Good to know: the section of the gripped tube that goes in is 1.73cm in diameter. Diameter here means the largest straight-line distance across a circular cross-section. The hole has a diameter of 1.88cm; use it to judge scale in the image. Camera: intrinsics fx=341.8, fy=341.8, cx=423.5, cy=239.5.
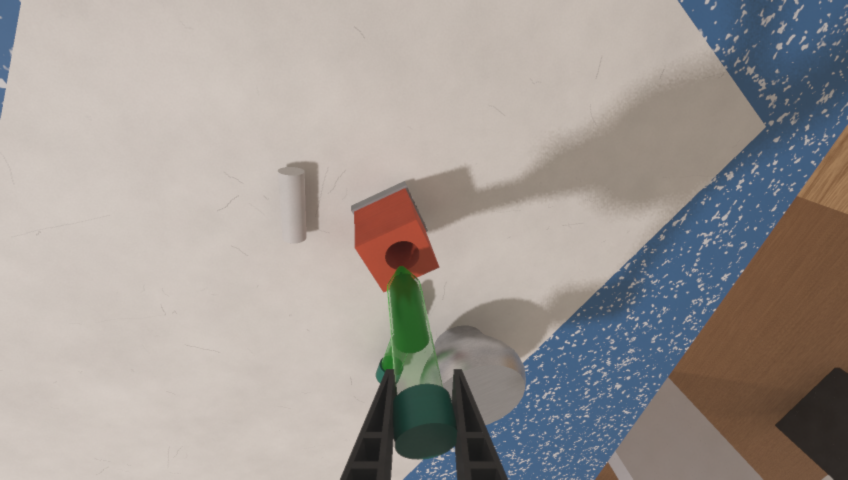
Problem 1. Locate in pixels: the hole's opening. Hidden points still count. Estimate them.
(402, 255)

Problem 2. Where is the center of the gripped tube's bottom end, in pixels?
(401, 269)

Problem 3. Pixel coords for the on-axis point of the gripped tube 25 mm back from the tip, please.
(405, 299)

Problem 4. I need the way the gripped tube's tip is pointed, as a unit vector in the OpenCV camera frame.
[-0.15, -0.52, 0.84]

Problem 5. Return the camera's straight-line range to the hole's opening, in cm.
18.5 cm

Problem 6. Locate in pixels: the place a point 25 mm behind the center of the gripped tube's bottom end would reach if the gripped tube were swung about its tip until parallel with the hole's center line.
(407, 298)

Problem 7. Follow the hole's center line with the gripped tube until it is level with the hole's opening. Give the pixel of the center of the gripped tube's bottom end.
(400, 267)

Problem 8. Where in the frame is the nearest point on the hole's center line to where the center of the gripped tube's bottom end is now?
(402, 257)

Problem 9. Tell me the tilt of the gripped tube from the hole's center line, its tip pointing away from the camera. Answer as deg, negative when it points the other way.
-0.7

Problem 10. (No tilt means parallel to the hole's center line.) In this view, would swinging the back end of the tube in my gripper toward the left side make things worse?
Yes

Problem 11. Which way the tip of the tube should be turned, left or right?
It should be turned to the left.

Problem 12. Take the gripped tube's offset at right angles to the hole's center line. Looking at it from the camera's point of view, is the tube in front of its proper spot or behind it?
behind

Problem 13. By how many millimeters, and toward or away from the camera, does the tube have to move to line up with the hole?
7 mm toward the camera.

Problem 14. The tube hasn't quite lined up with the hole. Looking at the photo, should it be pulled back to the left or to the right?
It should be pulled back to the right.
